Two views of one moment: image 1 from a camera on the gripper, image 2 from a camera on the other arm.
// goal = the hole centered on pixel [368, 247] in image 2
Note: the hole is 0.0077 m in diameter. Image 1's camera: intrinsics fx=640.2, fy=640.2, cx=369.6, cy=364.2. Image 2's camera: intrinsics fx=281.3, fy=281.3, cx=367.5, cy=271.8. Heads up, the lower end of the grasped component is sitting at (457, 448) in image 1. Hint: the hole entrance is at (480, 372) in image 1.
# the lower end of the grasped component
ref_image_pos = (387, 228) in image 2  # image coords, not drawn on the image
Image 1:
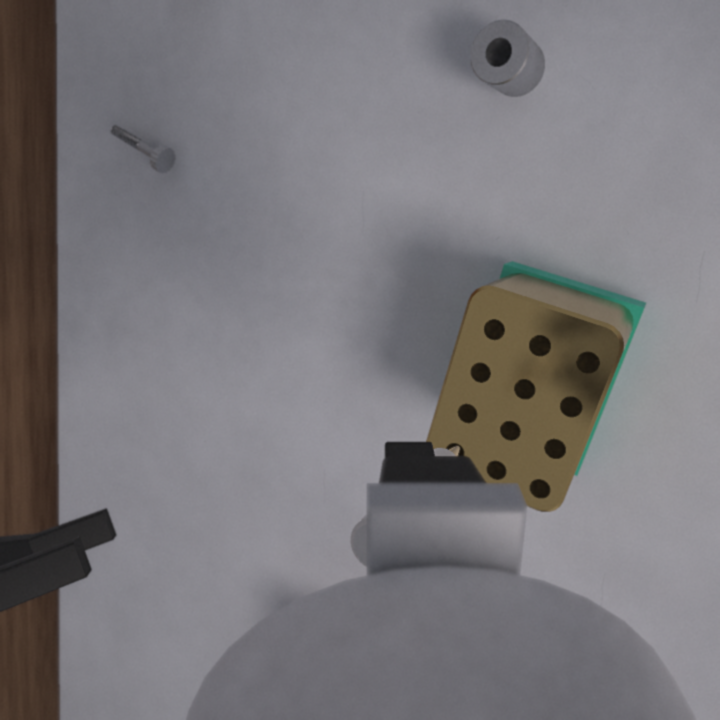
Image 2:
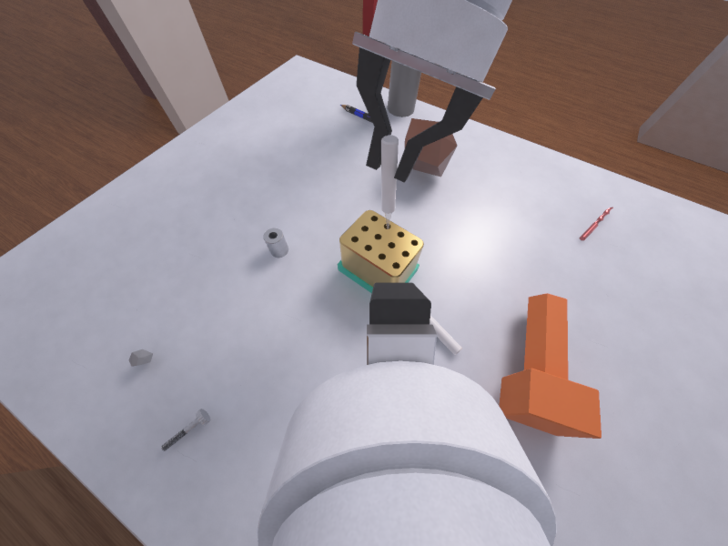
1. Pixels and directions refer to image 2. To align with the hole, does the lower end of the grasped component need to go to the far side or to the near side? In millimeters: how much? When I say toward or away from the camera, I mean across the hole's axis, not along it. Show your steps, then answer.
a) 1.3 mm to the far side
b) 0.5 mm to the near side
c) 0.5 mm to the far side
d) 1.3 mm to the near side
Image 2: tip at (387, 228), hole at (368, 247)
Image 1: tip at (457, 448), hole at (480, 372)
Let g be the gap along the axis, d the offset away from image 2's camera, and s the offset to the right in image 2
s ≈ 16.5 mm
In image 2 it looks 17.9 mm out along the axis: 0.55 g + 0.84 d - 0.04 s = 17.9
In image 1 it looks 21.4 mm out along the axis: 0.36 g - 0.82 d + 0.45 s = 21.4
Solving: g = 35.8 mm, d = -1.3 mm
Answer: a
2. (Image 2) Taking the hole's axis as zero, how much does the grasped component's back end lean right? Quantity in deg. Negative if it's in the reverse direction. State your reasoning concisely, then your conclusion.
Tip at (387, 228)
50 mm back along its center line: (388, 181)
If it were straight, that would be at (394, 187)
The difference has a component of 5.7 px left
At about 1.34 px/mm, that's 5.7 / 1.34 = 4.3 mm
Its back end leans asin(4.3 / 50) = 5° that way, so its tip points right
Answer: -5
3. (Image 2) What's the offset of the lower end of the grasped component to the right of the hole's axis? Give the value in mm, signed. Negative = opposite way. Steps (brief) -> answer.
Tip at (387, 228), hole at (368, 247)
Gap along the axis ≈ 35.9 mm
Pushed straight in, it lands at (384, 250)
Its miss has a component of 16.4 px right
Scale that way ≈ 0.99 px/mm
Offset = 16.4 / 0.99 = 16.6 mm
Answer: +16.6
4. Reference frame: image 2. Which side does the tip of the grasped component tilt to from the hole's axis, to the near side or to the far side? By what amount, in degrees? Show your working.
If it were straight, the grasped component would be seen about 37° from end-on
It's seen about 45° from end-on
Its back end leans 45 - 37 = 8° to the far side, so its tip points to the near side
Answer: Near side, 8 degrees
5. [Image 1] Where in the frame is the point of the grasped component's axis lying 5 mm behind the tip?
(454, 451)
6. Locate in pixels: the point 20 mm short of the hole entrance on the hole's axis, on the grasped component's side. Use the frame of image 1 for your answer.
(464, 386)
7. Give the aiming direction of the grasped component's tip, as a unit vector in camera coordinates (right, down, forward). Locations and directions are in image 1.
[0.33, -0.12, 0.94]
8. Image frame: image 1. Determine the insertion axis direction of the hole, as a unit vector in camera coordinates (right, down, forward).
[0.43, -0.22, 0.88]
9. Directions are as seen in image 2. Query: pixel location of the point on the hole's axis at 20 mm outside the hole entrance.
(368, 236)
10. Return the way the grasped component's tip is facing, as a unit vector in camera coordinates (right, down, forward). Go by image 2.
[0.04, 0.59, 0.81]
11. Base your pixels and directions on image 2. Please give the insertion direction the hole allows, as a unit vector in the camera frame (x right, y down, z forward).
[-0.03, 0.47, 0.88]
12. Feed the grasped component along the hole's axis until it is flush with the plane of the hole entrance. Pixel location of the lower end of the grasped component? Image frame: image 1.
(487, 415)
